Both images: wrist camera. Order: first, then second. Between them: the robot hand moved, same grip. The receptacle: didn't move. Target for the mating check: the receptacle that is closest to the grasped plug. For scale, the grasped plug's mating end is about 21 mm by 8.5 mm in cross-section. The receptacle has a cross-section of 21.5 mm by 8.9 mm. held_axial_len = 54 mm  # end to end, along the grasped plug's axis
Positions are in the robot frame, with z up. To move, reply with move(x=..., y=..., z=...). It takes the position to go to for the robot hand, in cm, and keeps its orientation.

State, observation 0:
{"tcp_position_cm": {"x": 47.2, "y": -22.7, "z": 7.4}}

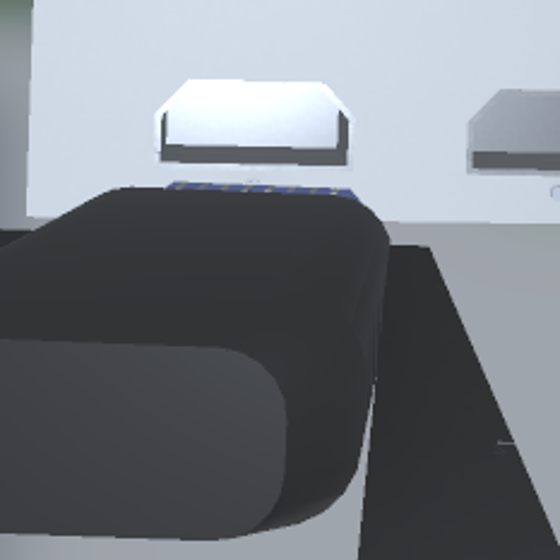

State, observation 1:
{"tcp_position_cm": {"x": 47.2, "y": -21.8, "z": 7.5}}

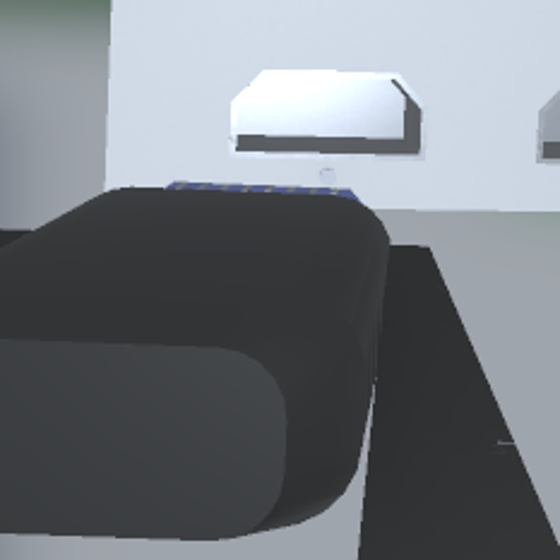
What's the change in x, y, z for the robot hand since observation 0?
{"x": 0.0, "y": 0.9, "z": 0.1}
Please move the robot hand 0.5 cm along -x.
move(x=46.7, y=-21.8, z=7.5)
